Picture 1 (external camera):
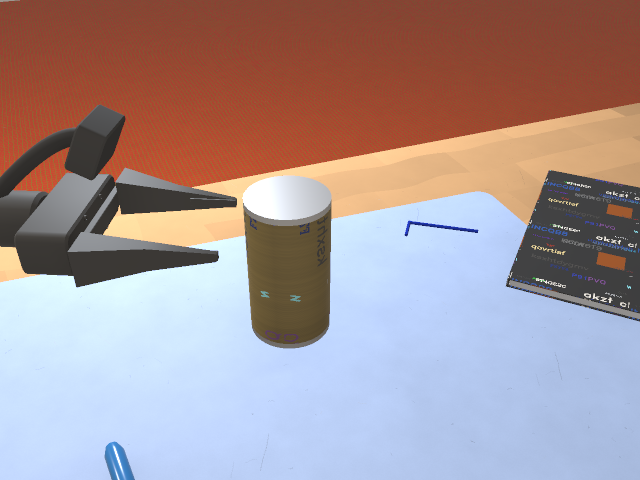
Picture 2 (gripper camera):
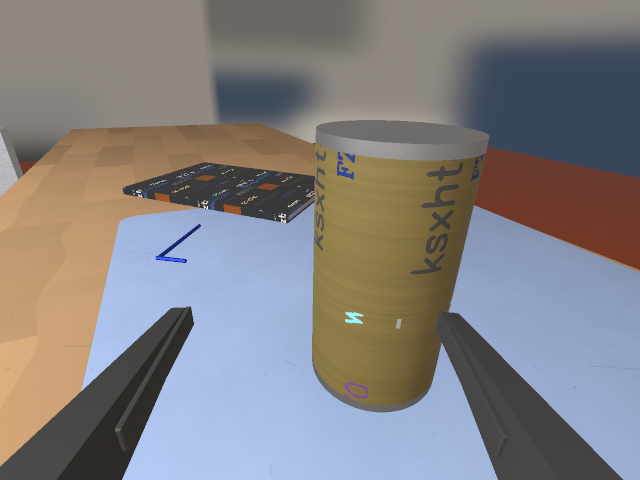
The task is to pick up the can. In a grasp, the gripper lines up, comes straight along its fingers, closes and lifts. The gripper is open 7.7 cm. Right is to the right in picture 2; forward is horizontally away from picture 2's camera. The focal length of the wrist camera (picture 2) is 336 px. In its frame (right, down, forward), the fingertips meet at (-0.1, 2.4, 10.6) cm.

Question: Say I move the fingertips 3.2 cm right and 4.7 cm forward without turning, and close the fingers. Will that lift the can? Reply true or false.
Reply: true

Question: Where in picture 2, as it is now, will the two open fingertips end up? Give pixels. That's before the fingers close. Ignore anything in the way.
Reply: (303, 248) and (476, 252)

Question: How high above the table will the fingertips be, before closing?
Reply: 7.2 cm
